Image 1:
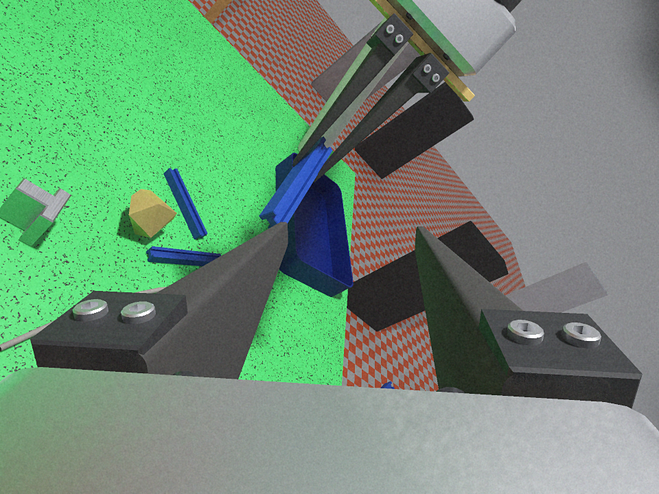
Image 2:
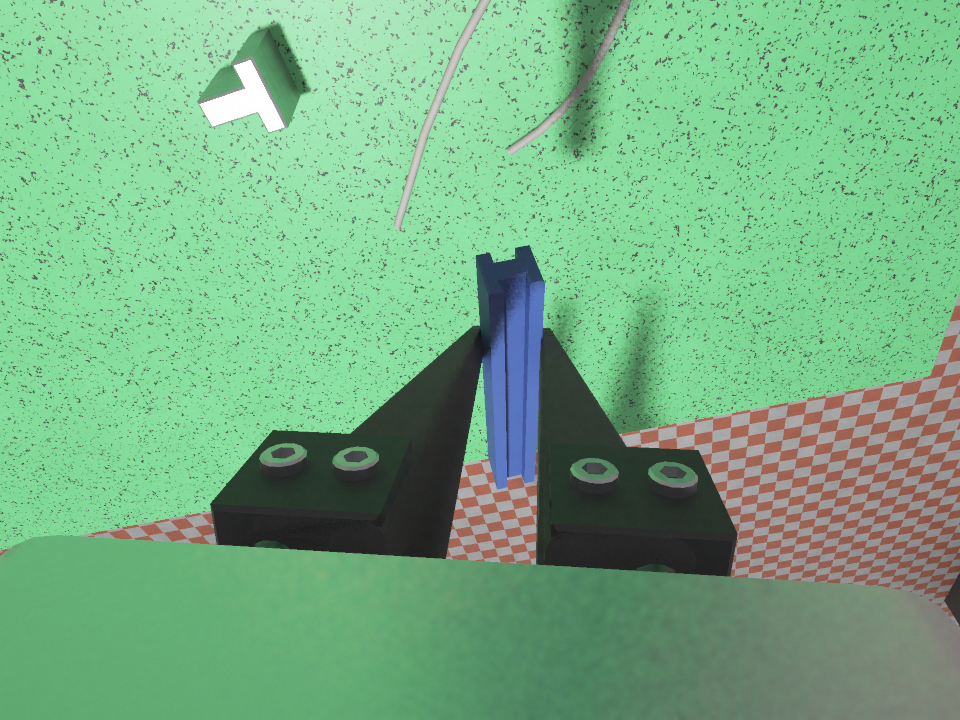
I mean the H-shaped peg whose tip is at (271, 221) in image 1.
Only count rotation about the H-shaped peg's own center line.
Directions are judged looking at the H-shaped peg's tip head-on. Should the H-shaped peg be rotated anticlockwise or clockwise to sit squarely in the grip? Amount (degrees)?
17.4° anticlockwise
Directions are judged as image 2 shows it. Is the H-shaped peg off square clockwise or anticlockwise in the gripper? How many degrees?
17.4° anticlockwise
